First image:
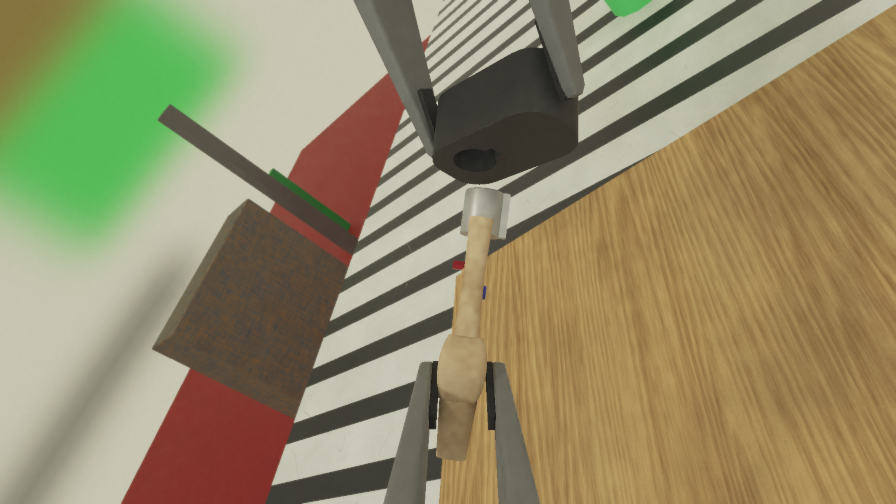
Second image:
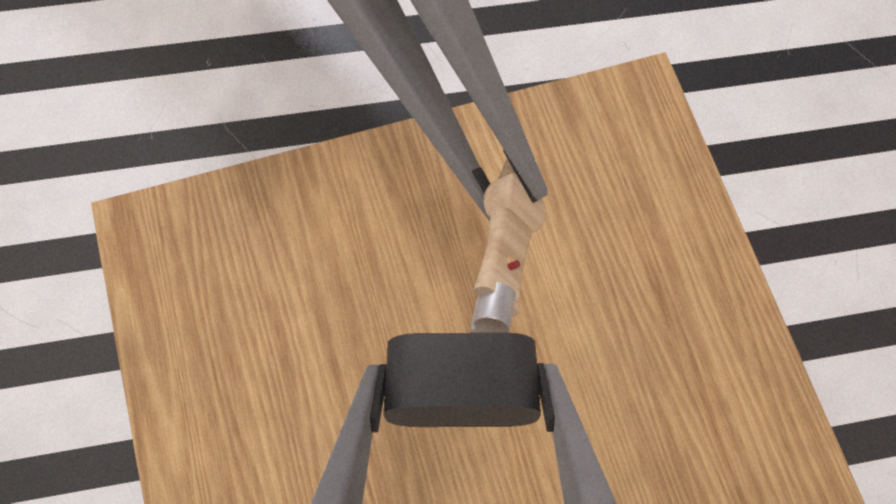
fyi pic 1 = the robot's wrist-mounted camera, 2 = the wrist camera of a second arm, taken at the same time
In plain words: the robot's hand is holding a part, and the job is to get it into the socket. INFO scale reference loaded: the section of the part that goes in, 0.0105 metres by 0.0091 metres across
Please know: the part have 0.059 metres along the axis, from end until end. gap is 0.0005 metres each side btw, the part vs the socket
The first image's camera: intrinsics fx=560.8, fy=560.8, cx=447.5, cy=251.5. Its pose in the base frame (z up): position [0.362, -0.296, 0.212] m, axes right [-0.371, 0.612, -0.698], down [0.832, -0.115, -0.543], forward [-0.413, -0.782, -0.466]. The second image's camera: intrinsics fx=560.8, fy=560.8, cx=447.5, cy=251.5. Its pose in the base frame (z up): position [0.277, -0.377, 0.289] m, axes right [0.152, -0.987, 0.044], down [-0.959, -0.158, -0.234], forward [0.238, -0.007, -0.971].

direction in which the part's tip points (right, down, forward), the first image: [0.13, -0.98, 0.13]
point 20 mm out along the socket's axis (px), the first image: [468, 240]
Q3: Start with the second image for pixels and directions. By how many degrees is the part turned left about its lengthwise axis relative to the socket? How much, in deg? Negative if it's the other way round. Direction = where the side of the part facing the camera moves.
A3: 44
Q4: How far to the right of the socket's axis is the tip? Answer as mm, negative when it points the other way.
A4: -0.2
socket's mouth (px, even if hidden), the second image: [492, 346]
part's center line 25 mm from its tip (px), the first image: [471, 299]
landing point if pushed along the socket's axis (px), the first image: [486, 168]
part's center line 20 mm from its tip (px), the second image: [504, 262]
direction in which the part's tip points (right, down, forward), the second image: [-0.21, 0.78, -0.59]
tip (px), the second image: [491, 327]
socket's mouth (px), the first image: [474, 160]
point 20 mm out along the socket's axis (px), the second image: [489, 269]
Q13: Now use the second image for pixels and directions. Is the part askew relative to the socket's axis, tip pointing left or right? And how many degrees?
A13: 12° left
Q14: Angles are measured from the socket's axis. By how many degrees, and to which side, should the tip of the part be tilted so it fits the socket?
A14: 12° to the right
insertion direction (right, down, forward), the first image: [0.08, -0.93, 0.37]
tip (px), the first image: [484, 192]
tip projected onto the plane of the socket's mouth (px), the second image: [492, 352]
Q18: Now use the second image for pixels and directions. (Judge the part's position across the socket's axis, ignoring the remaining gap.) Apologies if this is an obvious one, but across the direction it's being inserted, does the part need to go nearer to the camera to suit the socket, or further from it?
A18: nearer
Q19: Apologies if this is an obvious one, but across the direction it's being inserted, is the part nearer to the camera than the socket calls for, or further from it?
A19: further
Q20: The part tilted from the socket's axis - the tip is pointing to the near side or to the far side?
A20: near side
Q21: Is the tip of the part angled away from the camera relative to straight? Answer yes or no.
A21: no
